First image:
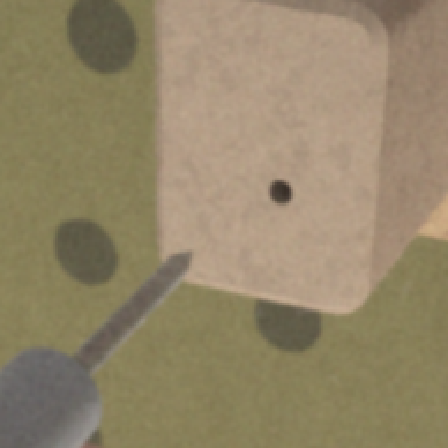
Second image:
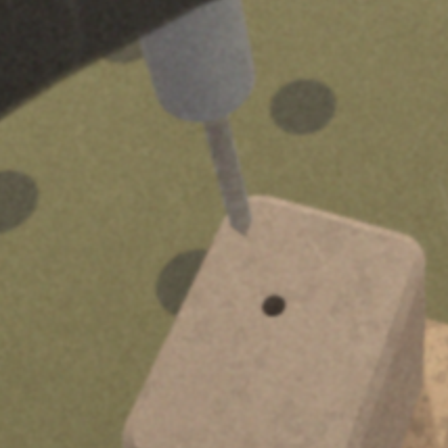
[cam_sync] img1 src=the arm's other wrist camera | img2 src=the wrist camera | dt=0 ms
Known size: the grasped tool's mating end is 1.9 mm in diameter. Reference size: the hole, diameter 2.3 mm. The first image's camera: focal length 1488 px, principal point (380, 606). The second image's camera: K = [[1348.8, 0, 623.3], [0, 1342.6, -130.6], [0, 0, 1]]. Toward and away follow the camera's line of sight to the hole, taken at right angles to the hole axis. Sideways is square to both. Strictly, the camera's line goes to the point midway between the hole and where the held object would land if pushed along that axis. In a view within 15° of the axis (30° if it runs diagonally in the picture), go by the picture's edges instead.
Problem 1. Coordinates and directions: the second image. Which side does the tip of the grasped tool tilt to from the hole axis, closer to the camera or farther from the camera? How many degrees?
Closer, 1 degree
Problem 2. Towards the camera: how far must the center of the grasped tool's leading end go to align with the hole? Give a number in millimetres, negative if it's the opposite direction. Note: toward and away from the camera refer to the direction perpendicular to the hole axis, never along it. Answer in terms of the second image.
-1.8
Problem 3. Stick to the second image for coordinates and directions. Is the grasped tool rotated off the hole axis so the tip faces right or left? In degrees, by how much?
Right, 1 degree
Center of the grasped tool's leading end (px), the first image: (191, 252)
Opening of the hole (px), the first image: (280, 192)
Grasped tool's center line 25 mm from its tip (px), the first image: (47, 401)
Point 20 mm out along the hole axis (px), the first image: (191, 278)
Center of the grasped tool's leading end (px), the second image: (244, 235)
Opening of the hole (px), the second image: (273, 306)
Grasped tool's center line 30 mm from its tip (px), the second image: (193, 33)
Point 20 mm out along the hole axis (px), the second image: (255, 212)
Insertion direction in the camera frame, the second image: [-0.11, 0.65, 0.75]
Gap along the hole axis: 20.0 mm
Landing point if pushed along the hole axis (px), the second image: (264, 327)
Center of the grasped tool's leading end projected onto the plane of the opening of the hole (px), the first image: (281, 168)
